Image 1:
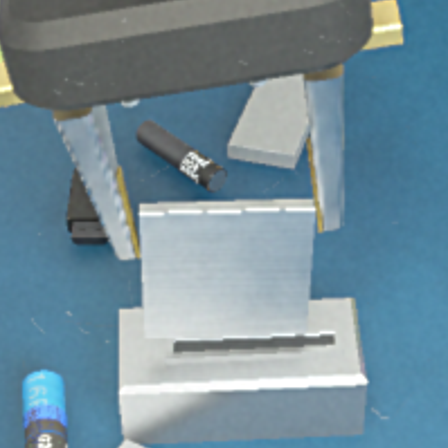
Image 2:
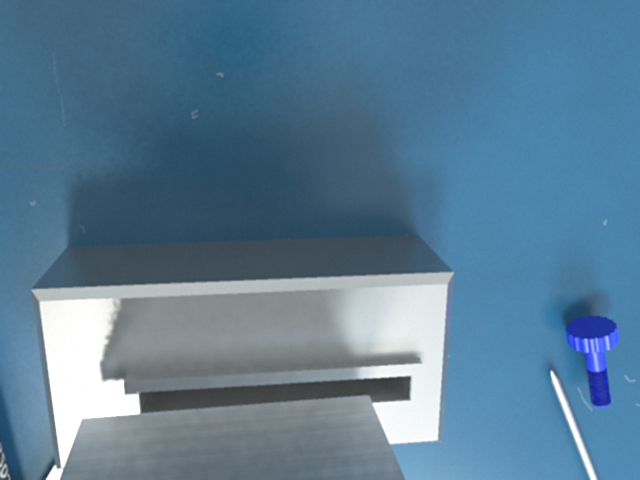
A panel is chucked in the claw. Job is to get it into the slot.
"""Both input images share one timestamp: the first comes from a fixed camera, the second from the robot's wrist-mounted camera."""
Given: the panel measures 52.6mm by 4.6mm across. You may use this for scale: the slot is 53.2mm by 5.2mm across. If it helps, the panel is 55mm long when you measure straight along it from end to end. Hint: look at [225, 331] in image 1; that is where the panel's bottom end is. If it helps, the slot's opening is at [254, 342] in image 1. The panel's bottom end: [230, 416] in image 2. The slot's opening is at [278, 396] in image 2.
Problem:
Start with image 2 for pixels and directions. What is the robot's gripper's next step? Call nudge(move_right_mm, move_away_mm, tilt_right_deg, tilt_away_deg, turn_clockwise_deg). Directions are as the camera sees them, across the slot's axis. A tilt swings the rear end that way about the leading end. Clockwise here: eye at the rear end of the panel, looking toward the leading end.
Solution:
nudge(9.3, 0.1, -2, 0, 0)
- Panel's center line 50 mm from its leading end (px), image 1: [226, 217]
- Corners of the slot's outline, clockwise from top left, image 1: [173, 340], [334, 333], [335, 344], [173, 352]
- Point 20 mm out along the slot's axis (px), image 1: [253, 299]
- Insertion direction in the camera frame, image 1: [0.06, 0.66, 0.75]
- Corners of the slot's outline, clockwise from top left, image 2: [138, 393], [411, 376], [410, 399], [140, 417]
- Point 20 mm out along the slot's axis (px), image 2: [286, 459]
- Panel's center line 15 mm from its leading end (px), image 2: [232, 467]
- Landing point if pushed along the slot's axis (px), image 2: [230, 399]
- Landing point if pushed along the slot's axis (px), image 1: [225, 344]
